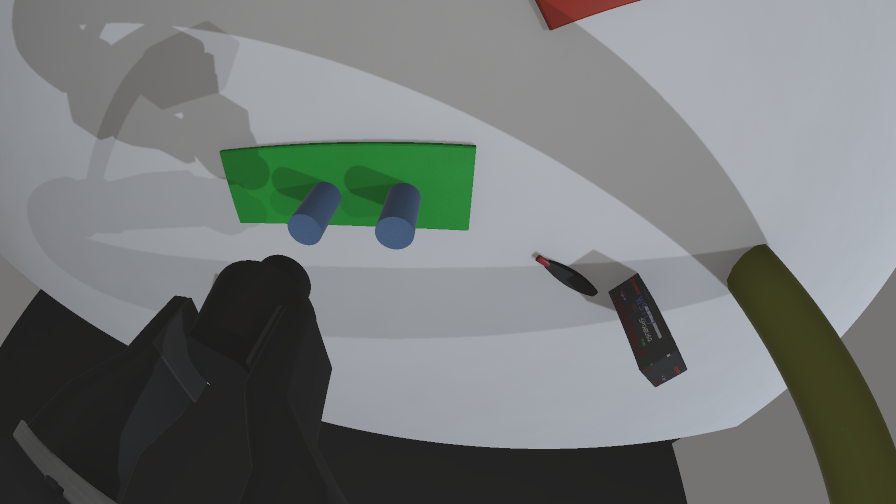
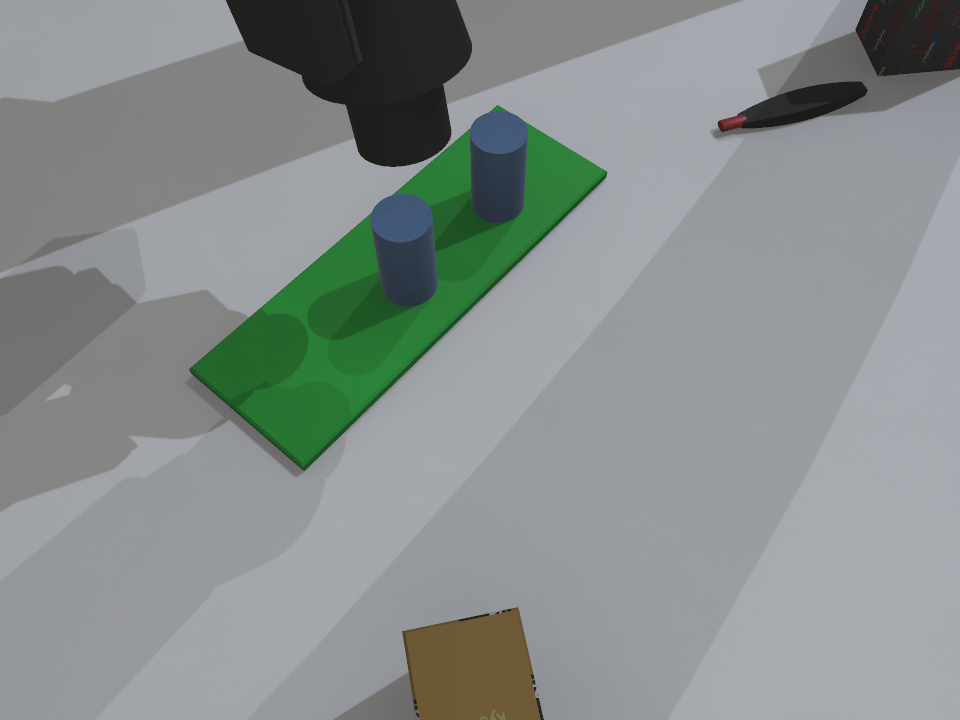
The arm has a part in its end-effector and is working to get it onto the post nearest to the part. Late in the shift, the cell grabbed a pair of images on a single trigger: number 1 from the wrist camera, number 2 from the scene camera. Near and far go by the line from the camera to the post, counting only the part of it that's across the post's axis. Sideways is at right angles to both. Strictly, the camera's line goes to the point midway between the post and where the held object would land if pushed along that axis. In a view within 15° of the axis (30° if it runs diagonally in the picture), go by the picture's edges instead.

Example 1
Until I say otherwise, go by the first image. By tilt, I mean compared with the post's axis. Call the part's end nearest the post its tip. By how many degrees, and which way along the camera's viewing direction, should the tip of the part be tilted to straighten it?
14° toward the camera

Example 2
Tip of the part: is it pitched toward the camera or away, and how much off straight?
Away, 14°

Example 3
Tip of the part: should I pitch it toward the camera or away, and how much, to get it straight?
Toward, 14°

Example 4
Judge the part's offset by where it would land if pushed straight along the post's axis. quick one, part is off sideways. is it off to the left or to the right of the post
to the right

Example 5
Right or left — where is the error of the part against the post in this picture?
Right

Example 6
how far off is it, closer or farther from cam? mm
farther, 1 mm

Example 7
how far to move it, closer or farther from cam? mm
closer, 1 mm

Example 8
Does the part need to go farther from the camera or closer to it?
Closer to the camera, by 1 mm.
